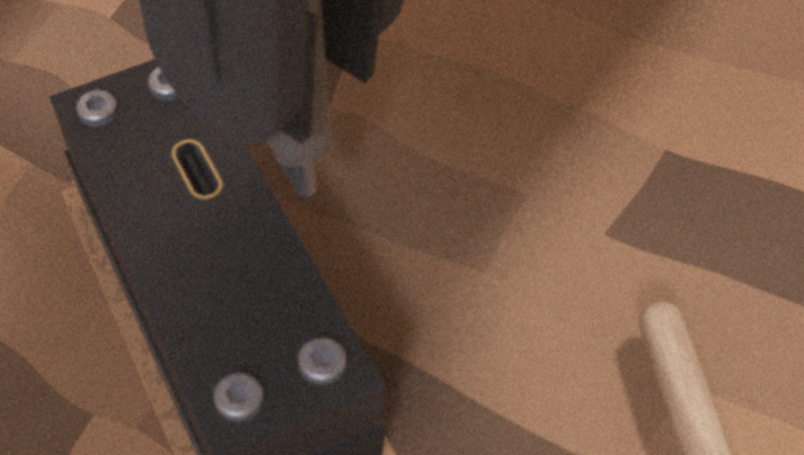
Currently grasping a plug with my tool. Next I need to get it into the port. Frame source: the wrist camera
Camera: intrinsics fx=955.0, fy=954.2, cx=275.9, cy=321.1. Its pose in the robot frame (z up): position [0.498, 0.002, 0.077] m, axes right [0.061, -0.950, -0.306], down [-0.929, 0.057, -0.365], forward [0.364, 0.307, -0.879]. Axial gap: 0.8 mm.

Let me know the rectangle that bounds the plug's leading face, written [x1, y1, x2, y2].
[276, 151, 317, 197]

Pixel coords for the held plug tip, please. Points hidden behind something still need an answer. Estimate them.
(296, 174)

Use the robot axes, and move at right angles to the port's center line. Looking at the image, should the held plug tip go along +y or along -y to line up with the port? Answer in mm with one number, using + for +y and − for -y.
12.1

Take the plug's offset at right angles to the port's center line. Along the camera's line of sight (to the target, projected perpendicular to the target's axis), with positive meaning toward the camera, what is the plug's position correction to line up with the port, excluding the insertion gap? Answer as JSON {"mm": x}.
{"mm": -3.0}

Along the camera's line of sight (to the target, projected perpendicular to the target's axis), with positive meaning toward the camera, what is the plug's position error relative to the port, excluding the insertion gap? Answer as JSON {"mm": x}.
{"mm": 3.0}

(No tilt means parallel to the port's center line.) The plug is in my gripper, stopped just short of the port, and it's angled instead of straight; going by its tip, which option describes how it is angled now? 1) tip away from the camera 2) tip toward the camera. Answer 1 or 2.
2

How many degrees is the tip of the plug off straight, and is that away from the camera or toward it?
3.8°, toward the camera

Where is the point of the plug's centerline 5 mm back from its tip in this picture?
(293, 145)

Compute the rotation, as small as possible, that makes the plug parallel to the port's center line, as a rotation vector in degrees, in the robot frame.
[4, -3, -1]

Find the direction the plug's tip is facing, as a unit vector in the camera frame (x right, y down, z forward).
[0.10, 0.55, 0.83]

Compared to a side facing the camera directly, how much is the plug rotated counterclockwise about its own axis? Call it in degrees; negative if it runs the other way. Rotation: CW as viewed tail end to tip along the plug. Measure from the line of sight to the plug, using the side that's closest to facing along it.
20.4

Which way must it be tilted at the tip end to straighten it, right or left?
left

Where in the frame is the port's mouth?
(196, 168)

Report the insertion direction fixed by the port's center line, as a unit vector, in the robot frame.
[-0.15, 0.26, -0.96]

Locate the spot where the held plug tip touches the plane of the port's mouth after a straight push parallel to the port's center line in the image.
(296, 178)

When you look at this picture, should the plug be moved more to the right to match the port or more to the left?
left

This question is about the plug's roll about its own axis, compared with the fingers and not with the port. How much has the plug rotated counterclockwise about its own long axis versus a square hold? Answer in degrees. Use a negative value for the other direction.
-24.7

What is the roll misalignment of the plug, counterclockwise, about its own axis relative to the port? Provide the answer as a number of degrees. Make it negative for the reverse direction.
0.6
